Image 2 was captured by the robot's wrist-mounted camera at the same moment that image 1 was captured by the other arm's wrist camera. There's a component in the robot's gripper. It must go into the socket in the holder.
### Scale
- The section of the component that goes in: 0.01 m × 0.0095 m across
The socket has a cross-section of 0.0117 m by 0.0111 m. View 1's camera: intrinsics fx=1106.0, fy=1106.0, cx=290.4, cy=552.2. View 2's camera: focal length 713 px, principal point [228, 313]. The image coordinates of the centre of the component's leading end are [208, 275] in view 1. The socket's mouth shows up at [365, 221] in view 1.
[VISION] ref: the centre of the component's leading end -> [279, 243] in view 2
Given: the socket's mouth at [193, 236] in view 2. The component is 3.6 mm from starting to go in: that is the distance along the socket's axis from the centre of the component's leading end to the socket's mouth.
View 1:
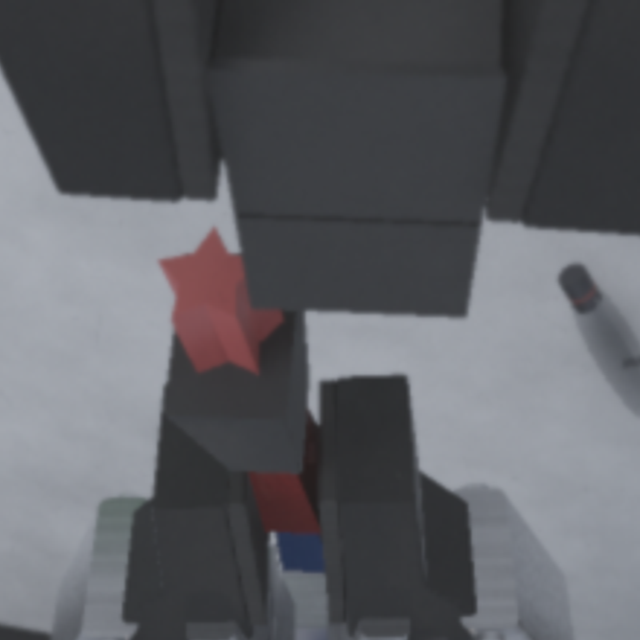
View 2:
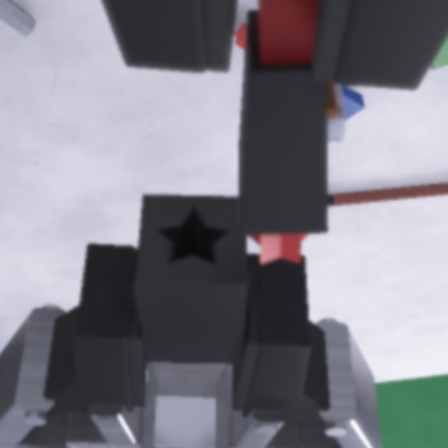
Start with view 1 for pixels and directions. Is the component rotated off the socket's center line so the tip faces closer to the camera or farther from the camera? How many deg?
closer, 4°
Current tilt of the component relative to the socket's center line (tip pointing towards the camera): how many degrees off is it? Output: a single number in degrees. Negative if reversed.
4
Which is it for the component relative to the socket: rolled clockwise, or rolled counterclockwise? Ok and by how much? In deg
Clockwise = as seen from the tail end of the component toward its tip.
0°
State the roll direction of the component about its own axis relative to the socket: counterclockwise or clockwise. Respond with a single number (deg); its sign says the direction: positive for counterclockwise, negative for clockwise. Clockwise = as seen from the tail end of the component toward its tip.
0
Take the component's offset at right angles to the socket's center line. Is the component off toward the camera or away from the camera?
toward the camera
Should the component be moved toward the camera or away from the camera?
away from the camera
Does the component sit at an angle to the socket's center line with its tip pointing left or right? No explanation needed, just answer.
left
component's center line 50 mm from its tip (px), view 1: [286, 460]
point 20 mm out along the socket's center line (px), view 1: [365, 340]
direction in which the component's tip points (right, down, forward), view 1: [-0.13, -0.25, -0.96]
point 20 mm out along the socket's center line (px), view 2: [190, 150]
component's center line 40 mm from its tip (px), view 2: [286, 7]
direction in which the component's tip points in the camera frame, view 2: [0.04, 0.59, 0.81]
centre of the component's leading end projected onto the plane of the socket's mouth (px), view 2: [277, 257]
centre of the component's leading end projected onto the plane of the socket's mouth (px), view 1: [202, 252]
